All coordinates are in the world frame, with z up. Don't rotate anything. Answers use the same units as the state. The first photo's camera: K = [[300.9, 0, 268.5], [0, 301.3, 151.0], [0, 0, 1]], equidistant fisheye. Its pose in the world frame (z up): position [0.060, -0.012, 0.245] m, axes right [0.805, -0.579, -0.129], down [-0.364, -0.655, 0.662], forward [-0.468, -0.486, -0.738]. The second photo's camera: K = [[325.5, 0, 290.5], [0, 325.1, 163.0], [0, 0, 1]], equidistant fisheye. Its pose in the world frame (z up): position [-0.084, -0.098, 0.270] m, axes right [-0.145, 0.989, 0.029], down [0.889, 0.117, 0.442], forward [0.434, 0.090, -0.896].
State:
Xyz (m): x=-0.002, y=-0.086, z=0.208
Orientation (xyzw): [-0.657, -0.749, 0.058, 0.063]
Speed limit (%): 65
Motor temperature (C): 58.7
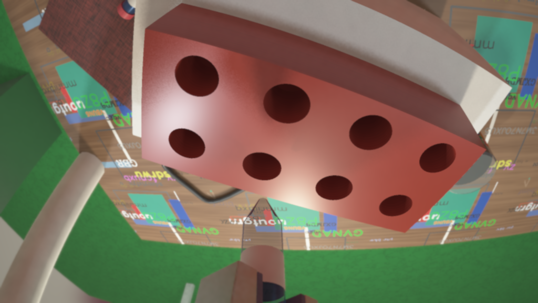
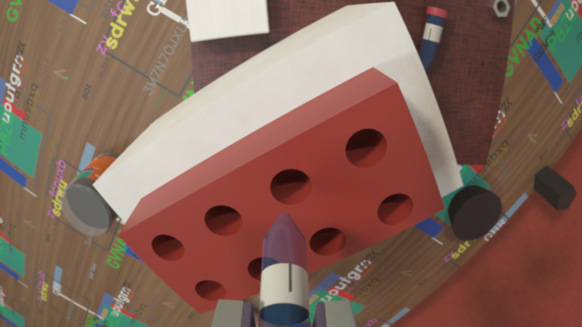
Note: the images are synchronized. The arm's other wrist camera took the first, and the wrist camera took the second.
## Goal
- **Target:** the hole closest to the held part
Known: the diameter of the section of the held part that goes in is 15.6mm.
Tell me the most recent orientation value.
[-0.657, -0.749, 0.058, 0.063]
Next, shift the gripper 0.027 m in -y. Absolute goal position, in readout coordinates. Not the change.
x=-0.002, y=-0.113, z=0.208
